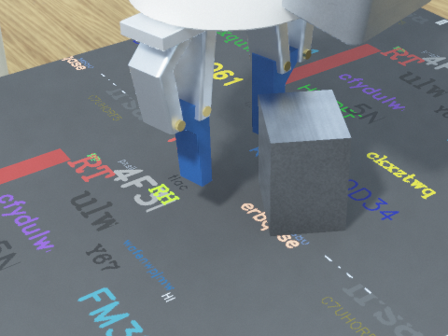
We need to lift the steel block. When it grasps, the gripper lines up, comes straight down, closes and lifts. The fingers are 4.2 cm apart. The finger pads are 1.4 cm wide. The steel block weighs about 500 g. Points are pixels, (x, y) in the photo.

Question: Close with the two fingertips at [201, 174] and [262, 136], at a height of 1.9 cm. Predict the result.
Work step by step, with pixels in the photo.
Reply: Way in: clear.
The fingers overlap it by 2.8 cm from their tips.
They meet a corner or a slope.
That's too steep for friction to hold.
Answer: It slips out as the fingers close.
